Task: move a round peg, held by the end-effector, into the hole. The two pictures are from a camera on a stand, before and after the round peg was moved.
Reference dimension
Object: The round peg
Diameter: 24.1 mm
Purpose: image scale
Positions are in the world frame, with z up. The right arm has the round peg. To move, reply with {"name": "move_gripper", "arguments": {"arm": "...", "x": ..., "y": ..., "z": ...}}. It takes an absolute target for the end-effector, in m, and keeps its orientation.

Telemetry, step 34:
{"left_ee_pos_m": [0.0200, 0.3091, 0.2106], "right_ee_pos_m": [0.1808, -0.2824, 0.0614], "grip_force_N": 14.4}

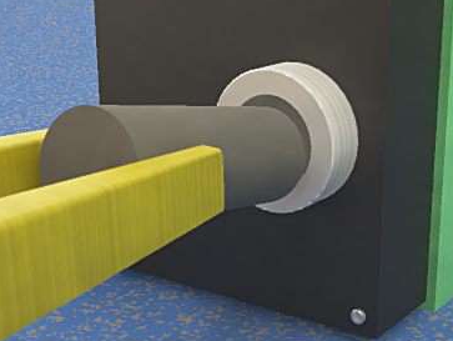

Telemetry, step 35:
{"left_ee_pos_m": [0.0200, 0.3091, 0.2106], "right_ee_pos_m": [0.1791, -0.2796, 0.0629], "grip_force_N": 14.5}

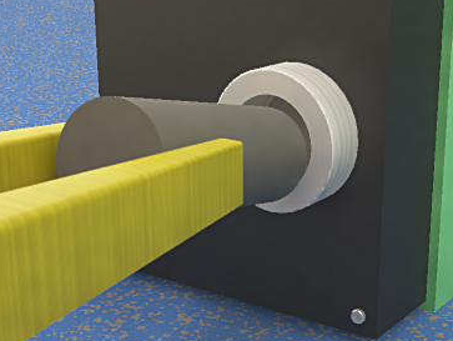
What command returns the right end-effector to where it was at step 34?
{"name": "move_gripper", "arguments": {"arm": "right", "x": 0.1808, "y": -0.2824, "z": 0.0614}}

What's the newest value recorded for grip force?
14.5 N
